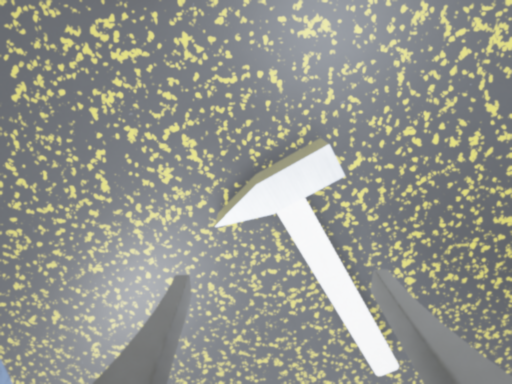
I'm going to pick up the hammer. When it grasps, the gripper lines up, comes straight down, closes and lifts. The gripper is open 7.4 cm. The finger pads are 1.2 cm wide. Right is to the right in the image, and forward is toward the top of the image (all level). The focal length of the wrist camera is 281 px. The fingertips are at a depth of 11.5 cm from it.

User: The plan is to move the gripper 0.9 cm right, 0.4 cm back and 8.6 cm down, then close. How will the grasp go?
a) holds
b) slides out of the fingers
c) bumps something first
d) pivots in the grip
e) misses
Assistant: e

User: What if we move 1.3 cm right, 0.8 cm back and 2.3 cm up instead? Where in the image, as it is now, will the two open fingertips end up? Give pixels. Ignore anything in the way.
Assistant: (216, 347) and (433, 341)

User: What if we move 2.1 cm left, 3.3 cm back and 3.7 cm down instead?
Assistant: (172, 289) and (301, 286)
